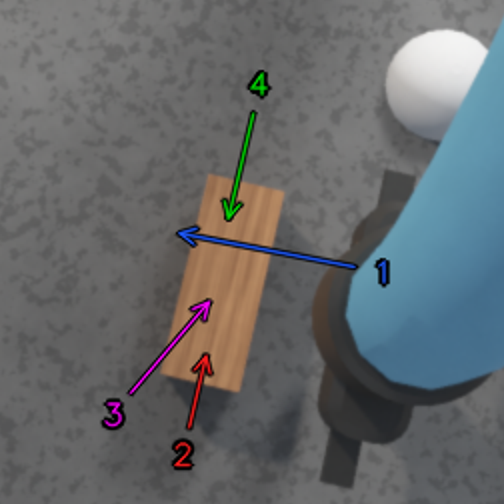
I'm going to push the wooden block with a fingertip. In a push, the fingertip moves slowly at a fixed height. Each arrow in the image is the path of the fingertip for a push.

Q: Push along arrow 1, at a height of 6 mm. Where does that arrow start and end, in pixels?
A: From (355, 267) to (179, 233)

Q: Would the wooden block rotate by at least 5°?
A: Yes.
